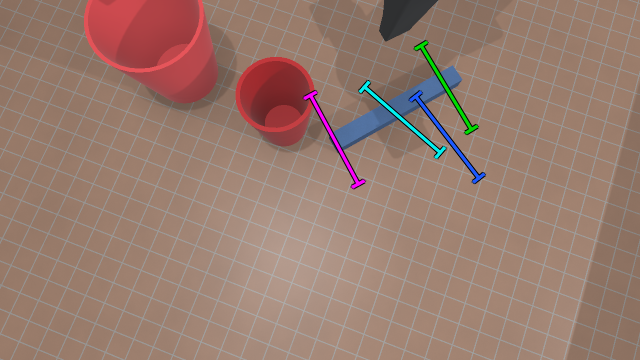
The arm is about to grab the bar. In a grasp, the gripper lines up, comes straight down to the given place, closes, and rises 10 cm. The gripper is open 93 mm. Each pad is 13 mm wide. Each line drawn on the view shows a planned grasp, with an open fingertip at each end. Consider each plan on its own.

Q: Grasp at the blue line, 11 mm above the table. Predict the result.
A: A finger hits the bar on the way in.

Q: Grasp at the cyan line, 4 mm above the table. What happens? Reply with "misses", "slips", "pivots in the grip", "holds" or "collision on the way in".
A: holds

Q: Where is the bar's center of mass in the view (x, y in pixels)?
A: (395, 109)

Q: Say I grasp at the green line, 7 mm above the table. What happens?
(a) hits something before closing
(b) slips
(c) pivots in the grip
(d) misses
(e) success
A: e
